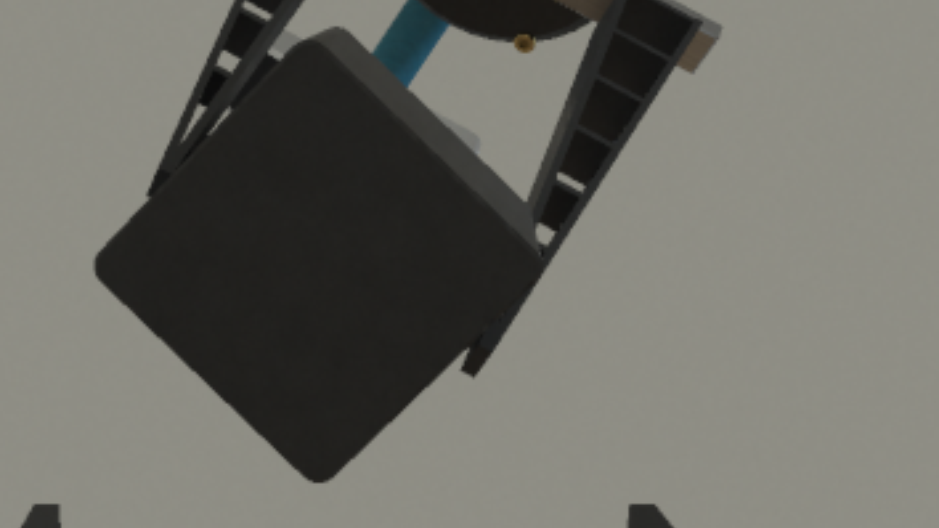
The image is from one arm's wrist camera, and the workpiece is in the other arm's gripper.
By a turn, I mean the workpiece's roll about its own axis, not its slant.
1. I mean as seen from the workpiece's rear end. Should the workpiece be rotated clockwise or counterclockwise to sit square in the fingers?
Clockwise

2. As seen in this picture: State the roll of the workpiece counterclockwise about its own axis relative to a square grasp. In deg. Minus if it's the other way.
-15

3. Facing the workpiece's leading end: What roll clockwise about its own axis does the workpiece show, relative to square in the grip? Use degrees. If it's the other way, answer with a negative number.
15

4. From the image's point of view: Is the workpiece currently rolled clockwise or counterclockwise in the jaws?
Clockwise
